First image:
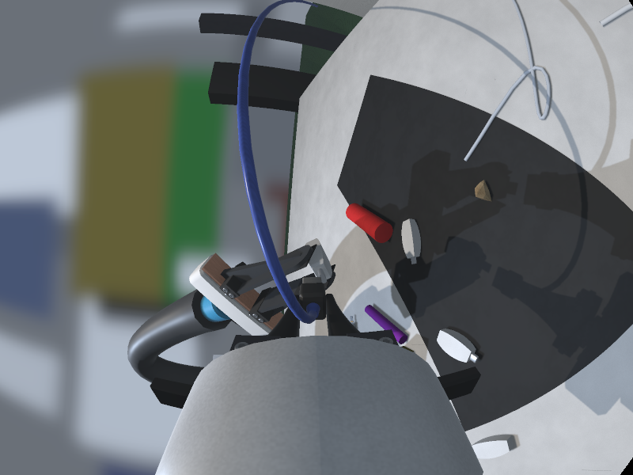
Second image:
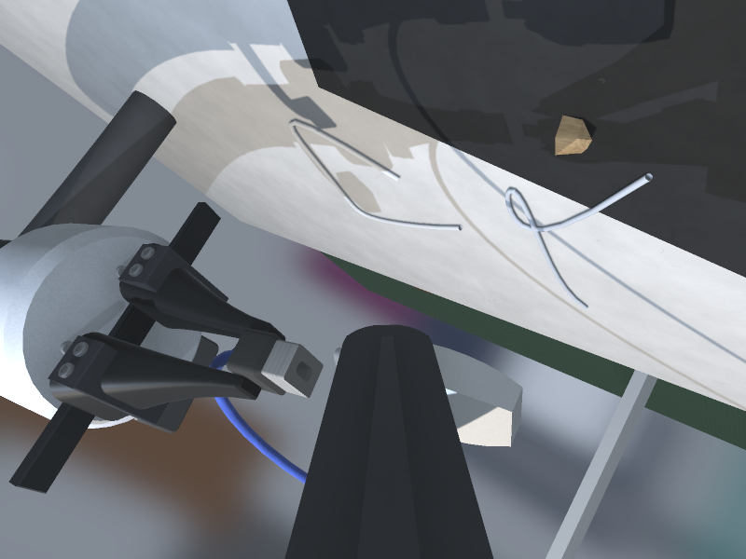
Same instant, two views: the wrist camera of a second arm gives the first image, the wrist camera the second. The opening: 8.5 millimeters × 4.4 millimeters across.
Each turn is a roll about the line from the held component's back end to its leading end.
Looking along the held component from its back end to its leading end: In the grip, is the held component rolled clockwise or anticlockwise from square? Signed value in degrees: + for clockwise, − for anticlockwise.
-15
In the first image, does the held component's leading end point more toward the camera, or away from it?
toward
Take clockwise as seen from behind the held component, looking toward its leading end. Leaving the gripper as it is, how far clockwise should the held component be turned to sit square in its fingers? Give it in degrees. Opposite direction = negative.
15
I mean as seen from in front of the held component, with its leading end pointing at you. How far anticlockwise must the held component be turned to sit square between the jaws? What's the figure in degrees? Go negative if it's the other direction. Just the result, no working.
15
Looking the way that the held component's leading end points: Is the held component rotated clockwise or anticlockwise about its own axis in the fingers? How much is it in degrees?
anticlockwise, 15°
